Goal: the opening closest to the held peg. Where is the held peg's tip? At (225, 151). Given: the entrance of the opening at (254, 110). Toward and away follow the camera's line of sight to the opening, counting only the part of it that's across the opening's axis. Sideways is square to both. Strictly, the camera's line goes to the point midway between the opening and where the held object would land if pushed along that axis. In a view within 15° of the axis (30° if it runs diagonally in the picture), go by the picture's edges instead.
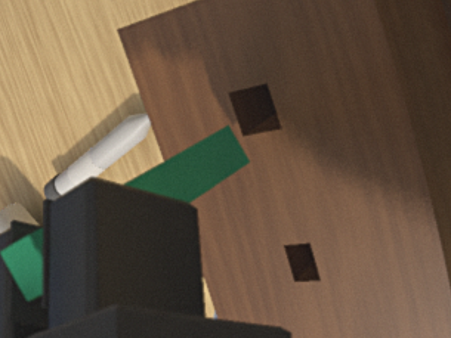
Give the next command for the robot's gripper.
Turn the held peg 16° clockwise, as seen from its tail end. Shift the held peg 3.5 mm up in the image and 5.9 mm closer to the camera. Then guide it straight in.
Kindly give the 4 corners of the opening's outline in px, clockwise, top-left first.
(227, 92), (267, 83), (282, 128), (242, 136)
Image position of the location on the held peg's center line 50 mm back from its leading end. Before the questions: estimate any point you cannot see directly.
(59, 251)
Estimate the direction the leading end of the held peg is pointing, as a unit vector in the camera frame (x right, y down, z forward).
[0.67, -0.25, 0.70]
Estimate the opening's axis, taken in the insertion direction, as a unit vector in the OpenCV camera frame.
[0.66, -0.29, 0.69]
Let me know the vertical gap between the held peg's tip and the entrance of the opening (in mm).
8.6 mm
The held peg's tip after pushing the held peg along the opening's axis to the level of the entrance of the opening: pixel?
(245, 137)
